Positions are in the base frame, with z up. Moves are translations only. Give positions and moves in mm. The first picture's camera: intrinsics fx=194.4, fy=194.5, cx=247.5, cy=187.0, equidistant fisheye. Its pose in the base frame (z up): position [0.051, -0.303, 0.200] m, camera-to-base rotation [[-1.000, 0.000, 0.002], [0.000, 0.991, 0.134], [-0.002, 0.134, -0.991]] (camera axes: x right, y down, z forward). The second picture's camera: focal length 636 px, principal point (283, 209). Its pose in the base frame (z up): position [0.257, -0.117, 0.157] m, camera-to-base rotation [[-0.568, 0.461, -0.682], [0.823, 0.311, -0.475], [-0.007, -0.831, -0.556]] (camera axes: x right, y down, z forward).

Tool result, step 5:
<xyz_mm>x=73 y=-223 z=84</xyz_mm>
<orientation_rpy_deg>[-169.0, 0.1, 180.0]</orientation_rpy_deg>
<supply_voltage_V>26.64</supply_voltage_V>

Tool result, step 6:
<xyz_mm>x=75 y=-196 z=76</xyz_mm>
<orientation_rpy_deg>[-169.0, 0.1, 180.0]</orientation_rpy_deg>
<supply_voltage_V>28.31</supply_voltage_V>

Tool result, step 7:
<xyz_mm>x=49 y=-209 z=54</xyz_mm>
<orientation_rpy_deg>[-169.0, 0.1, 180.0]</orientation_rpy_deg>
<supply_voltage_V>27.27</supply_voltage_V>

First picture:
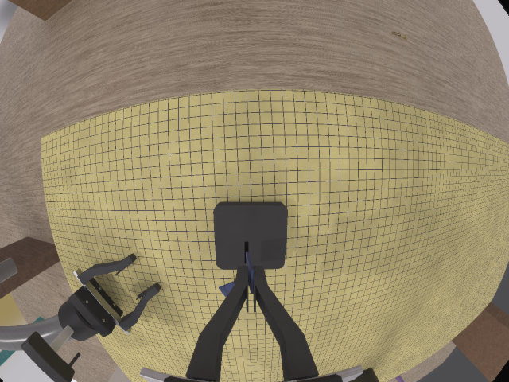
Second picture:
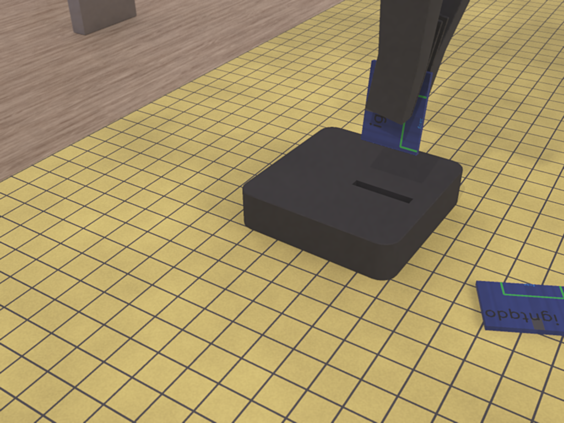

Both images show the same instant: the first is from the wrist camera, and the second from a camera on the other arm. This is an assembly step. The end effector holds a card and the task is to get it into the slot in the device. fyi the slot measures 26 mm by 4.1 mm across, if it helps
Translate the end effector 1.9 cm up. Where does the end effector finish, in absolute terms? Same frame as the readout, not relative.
x=49 y=-209 z=73

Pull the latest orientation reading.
[-169.0, 0.1, 180.0]

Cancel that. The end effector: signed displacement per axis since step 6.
x=-26 y=-13 z=-22

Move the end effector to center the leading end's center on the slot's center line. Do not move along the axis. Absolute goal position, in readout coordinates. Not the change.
x=50 y=-210 z=54
